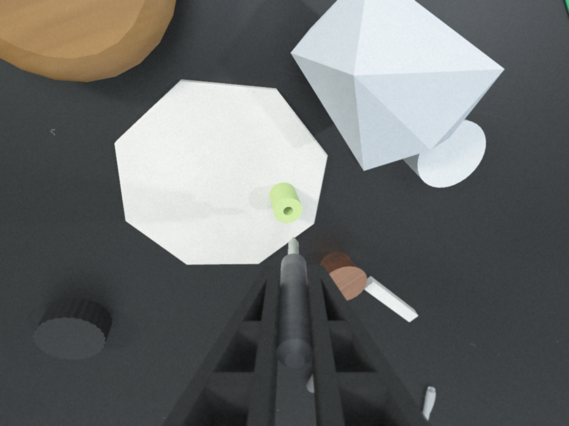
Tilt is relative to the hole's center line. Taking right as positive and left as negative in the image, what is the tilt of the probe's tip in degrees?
6.8°
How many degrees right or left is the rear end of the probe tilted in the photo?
6.8° left.
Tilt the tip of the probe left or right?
Left
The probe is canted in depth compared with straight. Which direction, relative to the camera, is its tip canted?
Away from the camera
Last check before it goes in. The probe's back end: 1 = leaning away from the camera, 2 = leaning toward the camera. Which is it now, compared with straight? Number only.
2
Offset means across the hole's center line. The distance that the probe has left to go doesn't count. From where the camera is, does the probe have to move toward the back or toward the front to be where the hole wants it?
front
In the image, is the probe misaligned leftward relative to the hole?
Yes
